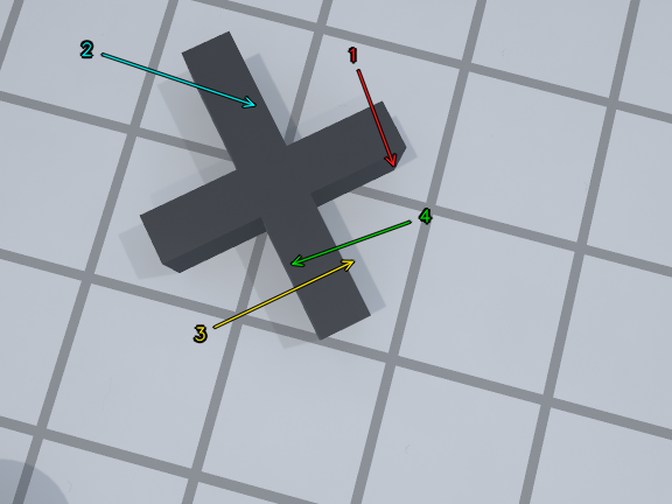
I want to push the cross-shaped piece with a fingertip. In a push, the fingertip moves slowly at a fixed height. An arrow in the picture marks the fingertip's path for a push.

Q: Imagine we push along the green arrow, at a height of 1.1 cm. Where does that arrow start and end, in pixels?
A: From (409, 222) to (292, 264)

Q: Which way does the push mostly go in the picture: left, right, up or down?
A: left

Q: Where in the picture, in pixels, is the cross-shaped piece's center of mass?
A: (275, 191)

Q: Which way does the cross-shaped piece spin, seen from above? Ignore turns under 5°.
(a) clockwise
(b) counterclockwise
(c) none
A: a
